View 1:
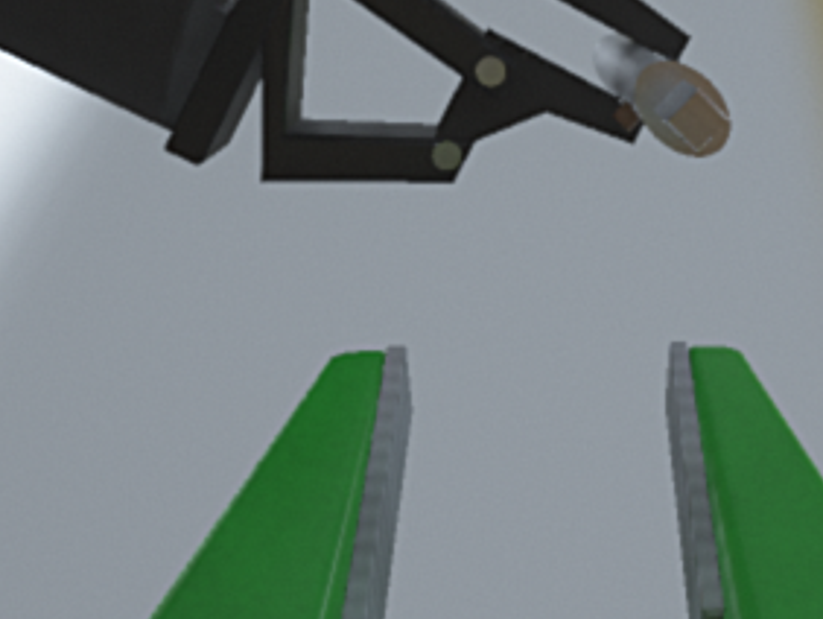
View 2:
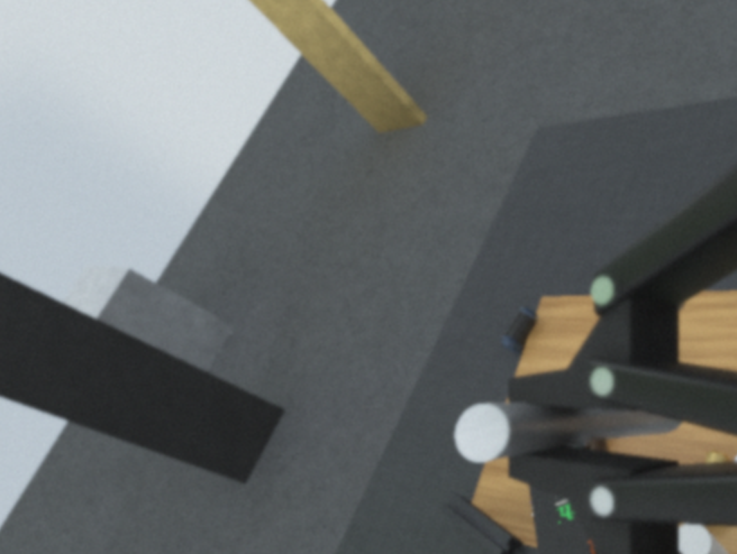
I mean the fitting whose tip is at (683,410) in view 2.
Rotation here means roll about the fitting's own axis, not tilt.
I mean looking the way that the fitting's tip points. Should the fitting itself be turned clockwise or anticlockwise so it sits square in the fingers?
clockwise
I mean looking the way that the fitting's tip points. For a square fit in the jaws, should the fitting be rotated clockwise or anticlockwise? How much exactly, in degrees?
16 deg clockwise
